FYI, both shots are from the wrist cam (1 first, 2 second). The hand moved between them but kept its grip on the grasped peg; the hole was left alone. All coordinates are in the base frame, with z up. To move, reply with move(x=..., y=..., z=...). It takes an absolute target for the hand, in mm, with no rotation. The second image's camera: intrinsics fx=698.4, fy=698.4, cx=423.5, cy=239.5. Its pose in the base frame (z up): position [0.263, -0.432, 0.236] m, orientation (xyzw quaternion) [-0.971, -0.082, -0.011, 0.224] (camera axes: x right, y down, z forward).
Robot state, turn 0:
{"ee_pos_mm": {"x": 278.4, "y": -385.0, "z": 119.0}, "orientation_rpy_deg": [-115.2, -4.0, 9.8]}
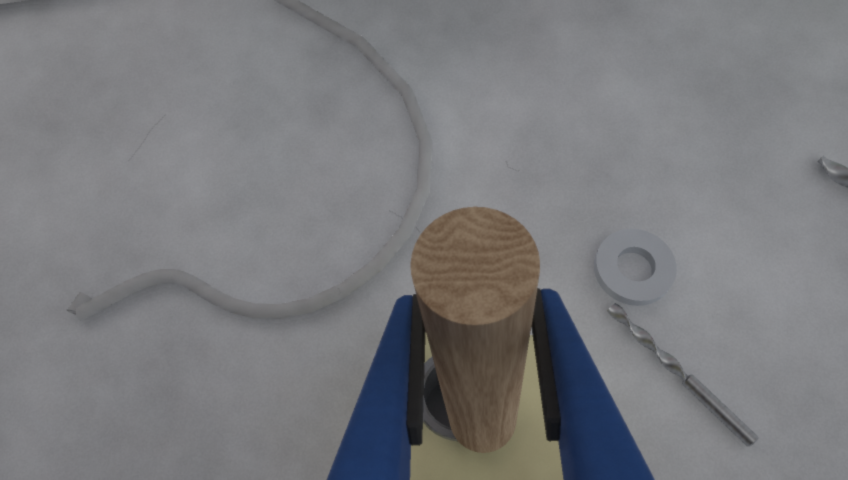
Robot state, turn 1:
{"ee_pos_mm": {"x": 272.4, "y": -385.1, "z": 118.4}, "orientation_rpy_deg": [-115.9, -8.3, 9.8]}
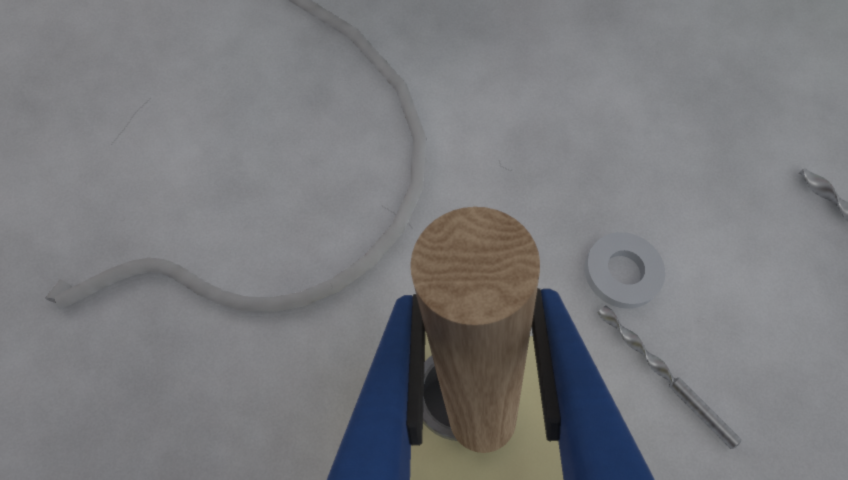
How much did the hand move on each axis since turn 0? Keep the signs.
{"x": -6.0, "y": -0.1, "z": -0.6}

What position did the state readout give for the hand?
{"x": 272.4, "y": -385.1, "z": 118.4}

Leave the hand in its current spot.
move(x=272.4, y=-385.1, z=118.4)
